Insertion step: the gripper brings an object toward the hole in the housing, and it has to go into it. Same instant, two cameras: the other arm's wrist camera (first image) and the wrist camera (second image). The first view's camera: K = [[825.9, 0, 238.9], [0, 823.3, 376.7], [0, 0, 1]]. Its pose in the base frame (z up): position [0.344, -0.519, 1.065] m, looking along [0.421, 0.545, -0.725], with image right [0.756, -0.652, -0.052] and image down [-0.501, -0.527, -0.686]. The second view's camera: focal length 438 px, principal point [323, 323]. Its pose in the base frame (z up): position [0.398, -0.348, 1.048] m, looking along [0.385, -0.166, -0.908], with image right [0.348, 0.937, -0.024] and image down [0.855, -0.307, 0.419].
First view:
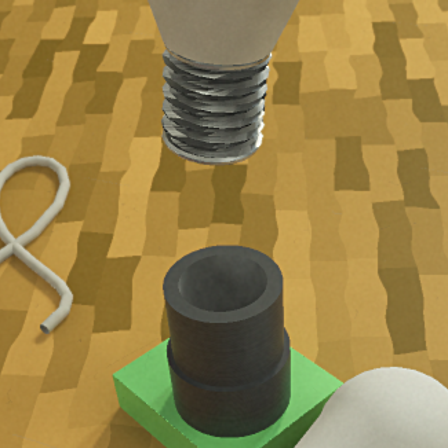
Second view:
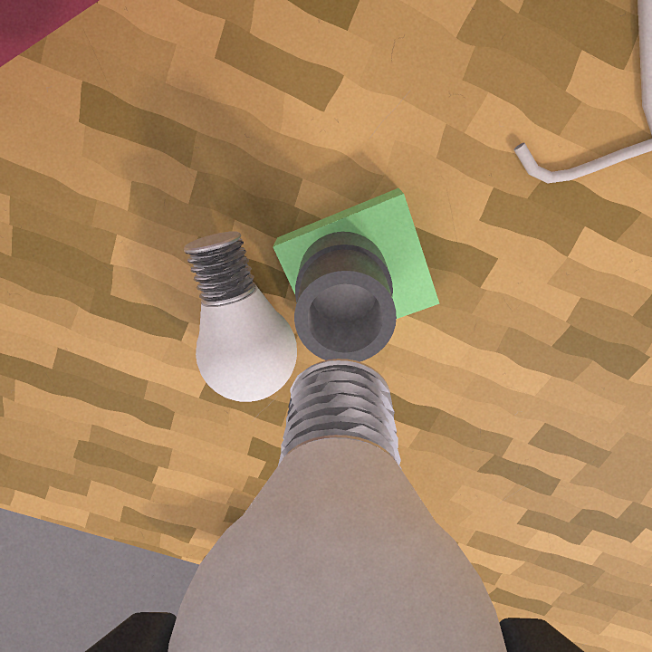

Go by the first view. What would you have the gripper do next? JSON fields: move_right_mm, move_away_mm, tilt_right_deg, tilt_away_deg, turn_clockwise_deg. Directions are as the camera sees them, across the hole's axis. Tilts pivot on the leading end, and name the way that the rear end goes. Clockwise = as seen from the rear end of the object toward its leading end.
{"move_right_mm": -0.2, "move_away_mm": 2.2, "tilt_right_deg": -8, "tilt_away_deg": -1, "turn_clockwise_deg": 0}
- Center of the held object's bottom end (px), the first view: [211, 141]
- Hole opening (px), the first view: [222, 282]
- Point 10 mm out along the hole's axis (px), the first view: [220, 255]
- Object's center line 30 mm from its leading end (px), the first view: [219, 23]
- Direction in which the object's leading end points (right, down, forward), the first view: [-0.09, 0.71, 0.70]
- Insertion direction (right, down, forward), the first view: [0.05, 0.69, 0.73]
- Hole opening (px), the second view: [345, 319]
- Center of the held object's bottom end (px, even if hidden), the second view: [340, 396]
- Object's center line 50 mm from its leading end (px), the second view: [337, 612]
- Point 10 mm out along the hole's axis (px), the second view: [345, 331]
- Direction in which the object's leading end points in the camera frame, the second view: [0.04, -0.54, 0.84]
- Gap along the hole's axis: 48.6 mm
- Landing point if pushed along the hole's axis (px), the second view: [339, 318]
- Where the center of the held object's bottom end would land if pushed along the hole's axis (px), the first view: [223, 286]
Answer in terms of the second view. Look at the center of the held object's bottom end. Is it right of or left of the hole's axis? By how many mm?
Left, 2.2 mm
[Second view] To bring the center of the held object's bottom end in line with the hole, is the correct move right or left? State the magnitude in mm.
Right, 2.2 mm
